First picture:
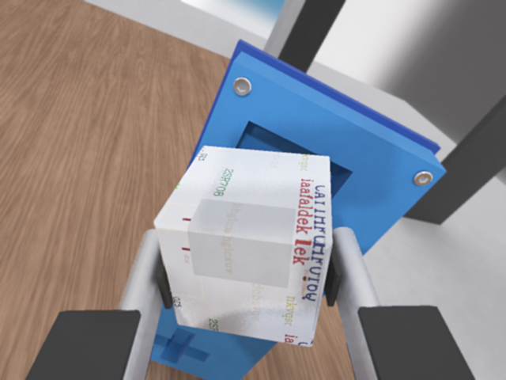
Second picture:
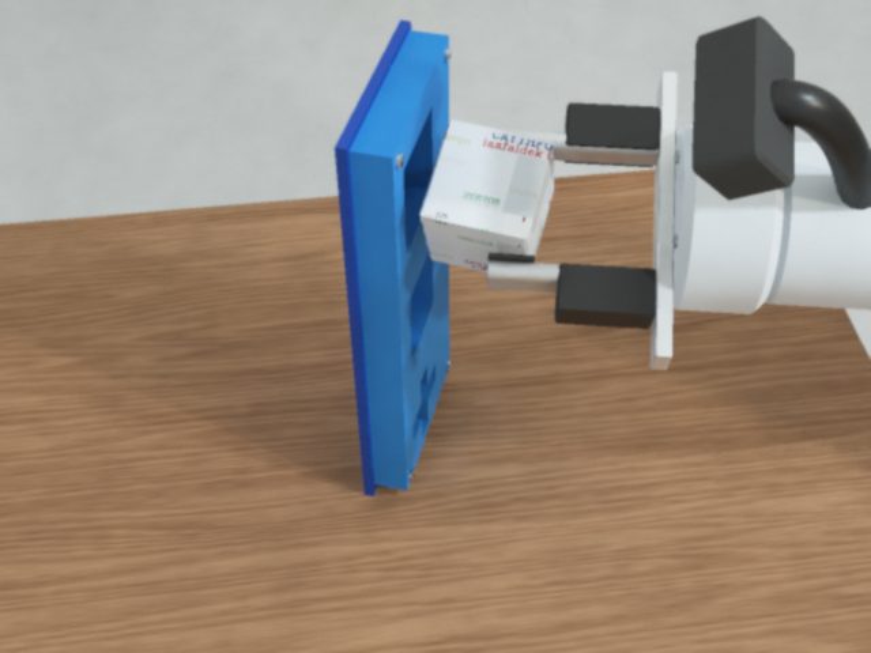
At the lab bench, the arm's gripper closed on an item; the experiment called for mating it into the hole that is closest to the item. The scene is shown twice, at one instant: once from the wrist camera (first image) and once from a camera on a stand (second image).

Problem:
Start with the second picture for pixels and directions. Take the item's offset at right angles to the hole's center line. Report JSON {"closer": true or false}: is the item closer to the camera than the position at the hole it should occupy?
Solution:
{"closer": true}
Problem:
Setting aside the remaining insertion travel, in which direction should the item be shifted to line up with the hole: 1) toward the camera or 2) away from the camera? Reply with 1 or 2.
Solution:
2
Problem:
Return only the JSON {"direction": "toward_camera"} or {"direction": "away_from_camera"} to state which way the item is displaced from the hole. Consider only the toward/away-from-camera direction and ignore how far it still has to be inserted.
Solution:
{"direction": "toward_camera"}
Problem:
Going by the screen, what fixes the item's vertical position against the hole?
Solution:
Bring it higher
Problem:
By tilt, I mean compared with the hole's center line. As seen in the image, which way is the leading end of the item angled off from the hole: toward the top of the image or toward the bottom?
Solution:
top
